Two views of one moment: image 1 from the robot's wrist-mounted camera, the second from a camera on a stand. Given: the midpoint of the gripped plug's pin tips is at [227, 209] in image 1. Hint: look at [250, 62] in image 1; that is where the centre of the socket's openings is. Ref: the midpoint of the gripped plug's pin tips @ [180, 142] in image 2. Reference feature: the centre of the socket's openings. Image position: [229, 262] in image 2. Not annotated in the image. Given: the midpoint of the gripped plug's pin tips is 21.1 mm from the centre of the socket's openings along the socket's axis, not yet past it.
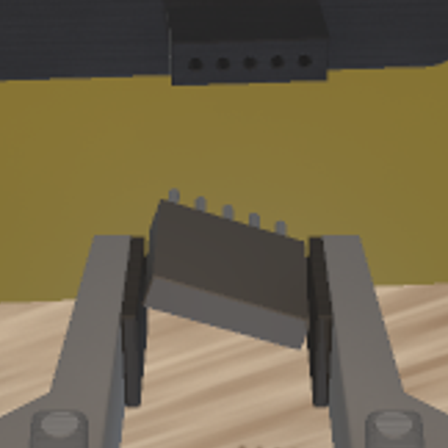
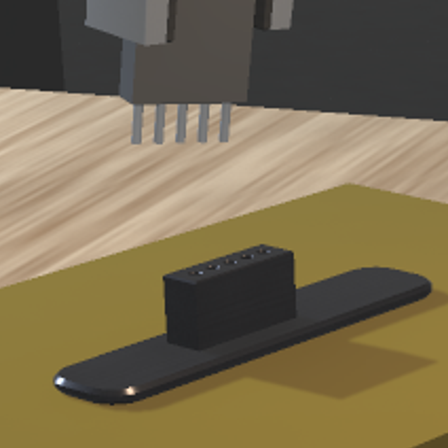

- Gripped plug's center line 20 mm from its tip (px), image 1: [227, 267]
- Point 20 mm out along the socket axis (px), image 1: [260, 118]
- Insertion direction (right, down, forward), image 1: [-0.08, -0.60, 0.79]
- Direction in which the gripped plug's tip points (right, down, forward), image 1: [0.00, -0.51, 0.86]
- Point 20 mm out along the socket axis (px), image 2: [224, 166]
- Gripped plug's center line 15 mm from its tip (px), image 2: [185, 70]
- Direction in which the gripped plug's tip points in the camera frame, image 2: [-0.14, 0.88, 0.45]
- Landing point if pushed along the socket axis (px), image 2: [186, 241]
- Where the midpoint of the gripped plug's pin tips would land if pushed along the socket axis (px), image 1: [219, 146]
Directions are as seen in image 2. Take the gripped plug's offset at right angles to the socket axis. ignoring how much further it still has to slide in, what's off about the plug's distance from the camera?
it's too far
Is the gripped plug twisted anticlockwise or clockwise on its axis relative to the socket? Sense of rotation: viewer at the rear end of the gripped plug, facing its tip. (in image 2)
Clockwise
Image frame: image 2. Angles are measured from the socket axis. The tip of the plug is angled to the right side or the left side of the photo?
It is angled to the left side.
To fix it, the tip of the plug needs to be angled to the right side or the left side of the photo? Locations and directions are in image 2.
It needs to be angled to the right side.
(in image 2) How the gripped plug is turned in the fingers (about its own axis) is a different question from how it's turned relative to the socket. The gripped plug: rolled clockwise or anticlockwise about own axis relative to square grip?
Clockwise
